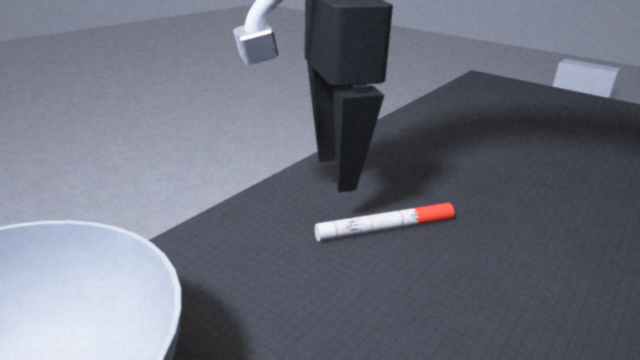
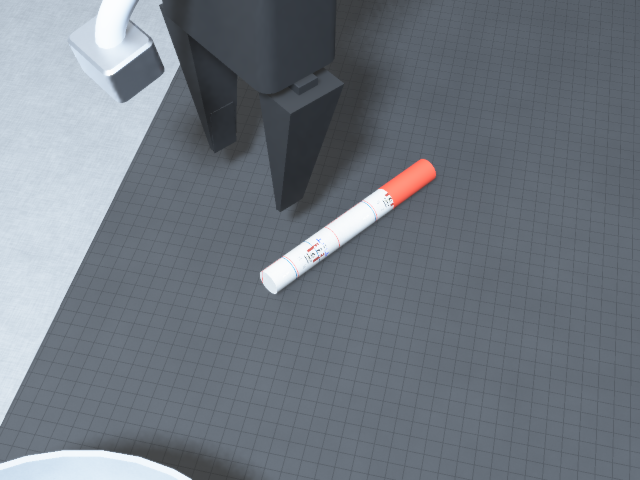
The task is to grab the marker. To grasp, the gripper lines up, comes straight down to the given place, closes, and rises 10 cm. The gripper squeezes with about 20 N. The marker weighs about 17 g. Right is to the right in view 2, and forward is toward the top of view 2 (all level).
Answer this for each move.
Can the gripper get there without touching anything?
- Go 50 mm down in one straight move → No
